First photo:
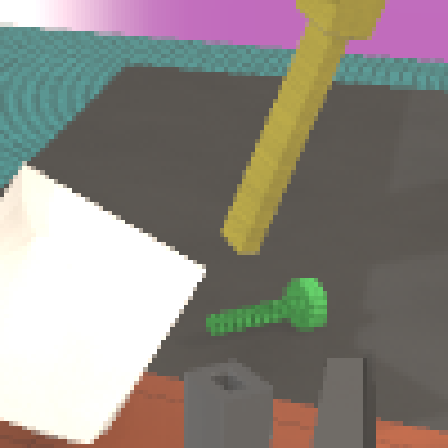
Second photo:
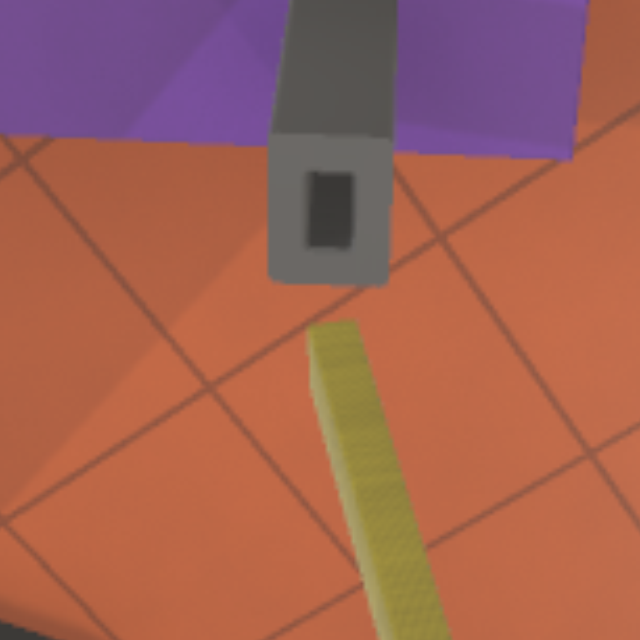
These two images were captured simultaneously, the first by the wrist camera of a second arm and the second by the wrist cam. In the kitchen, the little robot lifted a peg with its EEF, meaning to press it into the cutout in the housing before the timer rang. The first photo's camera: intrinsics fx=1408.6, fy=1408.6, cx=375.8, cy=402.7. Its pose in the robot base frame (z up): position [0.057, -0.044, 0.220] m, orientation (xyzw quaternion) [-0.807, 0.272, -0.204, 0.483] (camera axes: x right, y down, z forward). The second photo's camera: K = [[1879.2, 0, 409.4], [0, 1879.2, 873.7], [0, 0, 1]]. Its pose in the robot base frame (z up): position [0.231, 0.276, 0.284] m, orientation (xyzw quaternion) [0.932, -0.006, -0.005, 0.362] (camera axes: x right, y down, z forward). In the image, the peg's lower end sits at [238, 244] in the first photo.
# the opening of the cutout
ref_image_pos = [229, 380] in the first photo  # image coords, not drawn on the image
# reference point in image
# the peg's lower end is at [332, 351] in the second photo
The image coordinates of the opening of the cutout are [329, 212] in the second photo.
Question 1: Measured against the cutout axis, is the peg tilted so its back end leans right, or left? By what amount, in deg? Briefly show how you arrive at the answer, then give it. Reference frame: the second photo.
Tip at [332, 351]
30 mm back along its center line: [397, 579]
If it were straight, that would be at [319, 513]
The difference has a component of 84.1 px right
At about 11.27 px/mm, that's 84.1 / 11.27 = 7.5 mm
Its back end leans asin(7.5 / 30) = 14° that way, so its tip points left
=> Right, 14°

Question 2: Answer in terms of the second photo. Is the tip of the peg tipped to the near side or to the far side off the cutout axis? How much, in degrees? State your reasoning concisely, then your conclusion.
Tip at [332, 351]
30 mm back along its center line: [397, 579]
If it were straight, that would be at [319, 513]
The difference has a component of 69.7 px to the far side
At about 9.63 px/mm, that's 69.7 / 9.63 = 7.2 mm
Its back end leans asin(7.2 / 30) = 14° that way, so its tip points to the near side
=> Near side, 14°

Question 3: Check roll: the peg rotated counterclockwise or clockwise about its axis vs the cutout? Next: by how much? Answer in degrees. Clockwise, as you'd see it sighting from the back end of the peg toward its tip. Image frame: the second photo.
Counterclockwise, 3°
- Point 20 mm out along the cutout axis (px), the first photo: [230, 297]
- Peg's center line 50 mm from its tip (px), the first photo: [328, 31]
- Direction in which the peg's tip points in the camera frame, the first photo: [-0.40, 0.78, 0.47]
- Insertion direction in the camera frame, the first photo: [-0.07, 0.89, 0.45]
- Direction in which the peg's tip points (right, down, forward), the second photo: [-0.22, -0.83, 0.51]
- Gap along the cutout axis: 32.2 mm
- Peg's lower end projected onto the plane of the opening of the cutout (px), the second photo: [342, 216]
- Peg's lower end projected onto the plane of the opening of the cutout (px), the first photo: [235, 379]
